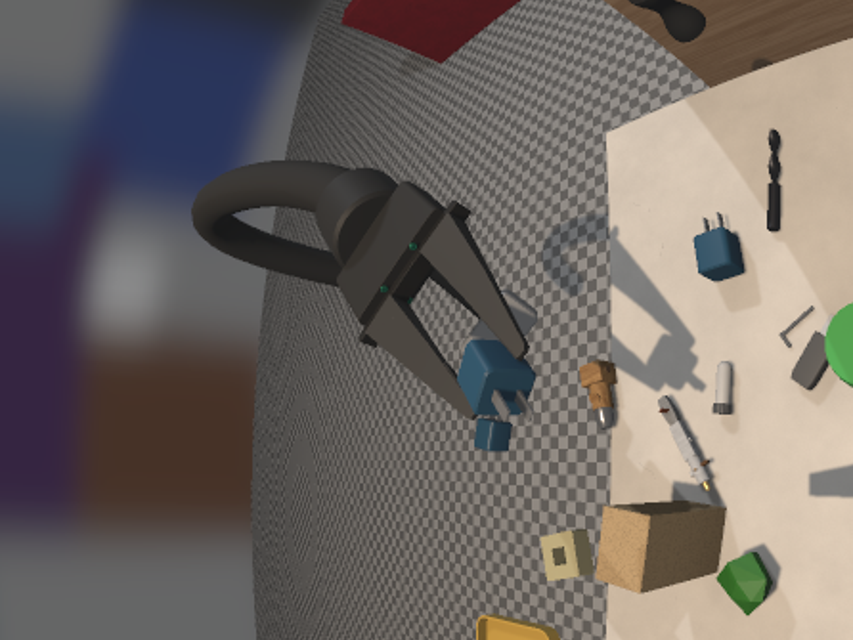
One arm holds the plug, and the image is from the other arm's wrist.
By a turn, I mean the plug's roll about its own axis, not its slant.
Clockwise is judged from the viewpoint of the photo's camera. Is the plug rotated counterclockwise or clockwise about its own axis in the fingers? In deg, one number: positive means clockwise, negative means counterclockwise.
-23
